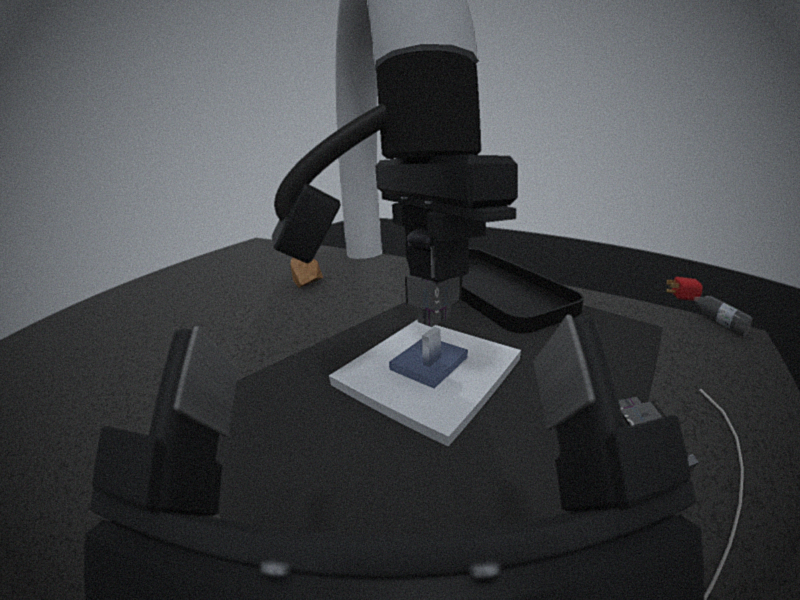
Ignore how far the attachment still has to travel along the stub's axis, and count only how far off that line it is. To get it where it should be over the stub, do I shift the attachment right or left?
left

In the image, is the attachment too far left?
No

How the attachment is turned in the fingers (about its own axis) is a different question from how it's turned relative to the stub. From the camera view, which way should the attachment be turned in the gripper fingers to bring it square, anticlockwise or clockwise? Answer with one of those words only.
clockwise

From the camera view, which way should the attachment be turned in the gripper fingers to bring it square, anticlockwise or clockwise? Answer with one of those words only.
clockwise

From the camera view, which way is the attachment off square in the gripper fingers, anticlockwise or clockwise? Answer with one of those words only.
anticlockwise
